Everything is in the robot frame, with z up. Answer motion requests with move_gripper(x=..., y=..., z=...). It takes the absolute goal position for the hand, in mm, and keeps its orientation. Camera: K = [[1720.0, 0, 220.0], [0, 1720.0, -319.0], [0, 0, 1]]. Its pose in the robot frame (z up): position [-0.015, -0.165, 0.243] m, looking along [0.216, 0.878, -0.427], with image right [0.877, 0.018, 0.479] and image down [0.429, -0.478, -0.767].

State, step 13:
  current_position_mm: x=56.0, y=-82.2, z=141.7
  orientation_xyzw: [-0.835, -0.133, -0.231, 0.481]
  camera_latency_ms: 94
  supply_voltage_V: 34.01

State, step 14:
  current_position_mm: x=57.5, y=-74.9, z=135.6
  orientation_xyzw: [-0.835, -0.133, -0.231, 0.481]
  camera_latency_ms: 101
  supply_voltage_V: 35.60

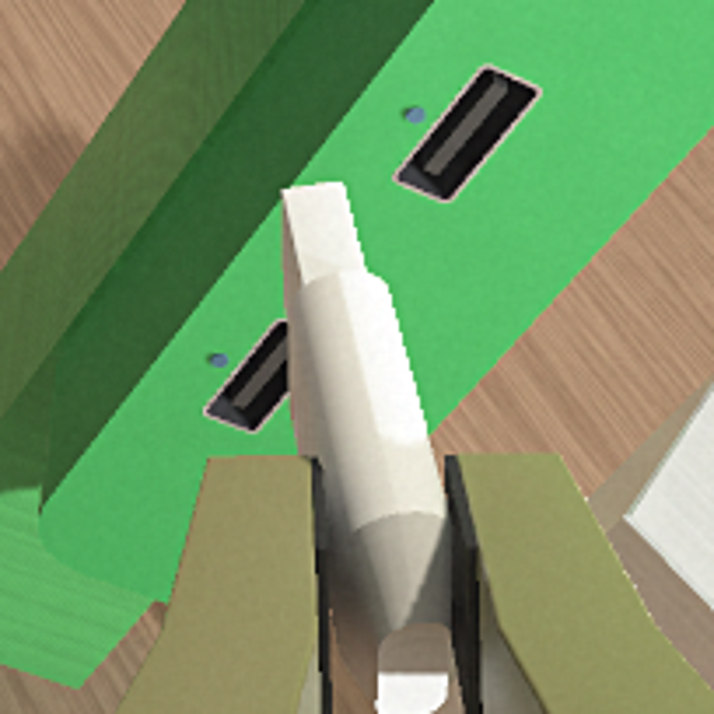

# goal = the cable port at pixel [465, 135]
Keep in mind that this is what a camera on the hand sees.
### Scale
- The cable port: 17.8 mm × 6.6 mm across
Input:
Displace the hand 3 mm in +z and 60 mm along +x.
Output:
move_gripper(x=117.5, y=-74.9, z=138.6)
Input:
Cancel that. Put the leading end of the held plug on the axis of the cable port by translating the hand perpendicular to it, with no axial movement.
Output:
move_gripper(x=72.3, y=-74.9, z=143.1)
